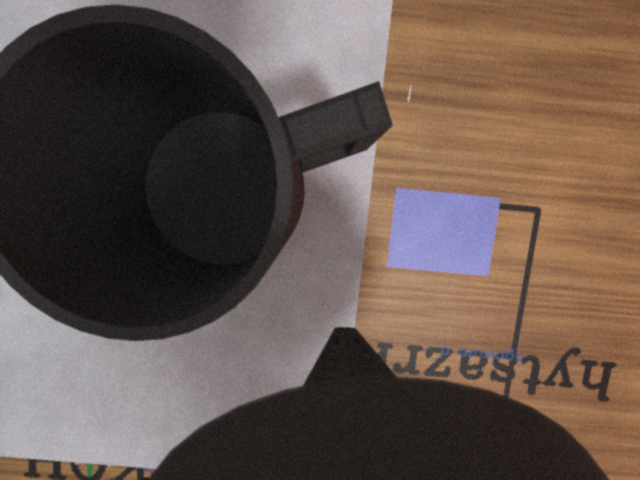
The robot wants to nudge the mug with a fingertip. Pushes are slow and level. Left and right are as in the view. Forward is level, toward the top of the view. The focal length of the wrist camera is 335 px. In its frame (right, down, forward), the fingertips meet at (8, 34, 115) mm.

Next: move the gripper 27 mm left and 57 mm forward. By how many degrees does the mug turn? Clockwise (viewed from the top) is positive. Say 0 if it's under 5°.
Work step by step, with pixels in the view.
The push goes from (344, 337) to (261, 169).
In the view, it goes mostly up.
The center of mass is at (213, 183). Projected to the push's height, it's at (200, 181).
The push's line passes right of the center of mass.
Pushing up, right of the center of mass, turns it counterclockwise.
Answer: -13

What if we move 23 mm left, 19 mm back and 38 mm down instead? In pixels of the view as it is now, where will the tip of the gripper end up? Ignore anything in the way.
(287, 343)

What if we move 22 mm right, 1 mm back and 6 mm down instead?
(404, 334)

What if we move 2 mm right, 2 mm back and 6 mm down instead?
(347, 334)
